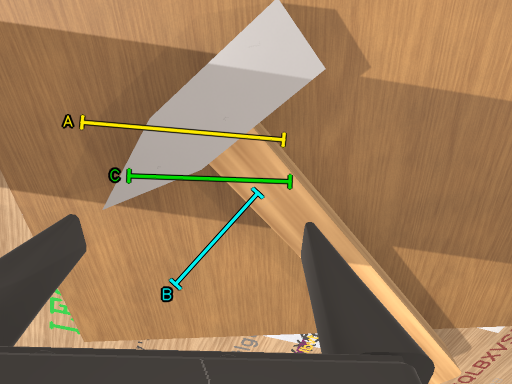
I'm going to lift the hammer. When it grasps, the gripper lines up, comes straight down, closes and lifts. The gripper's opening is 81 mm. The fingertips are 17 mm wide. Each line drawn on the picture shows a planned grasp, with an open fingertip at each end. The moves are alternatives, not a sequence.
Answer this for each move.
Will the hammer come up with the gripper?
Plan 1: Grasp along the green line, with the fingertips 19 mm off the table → No
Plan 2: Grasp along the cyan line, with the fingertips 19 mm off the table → No
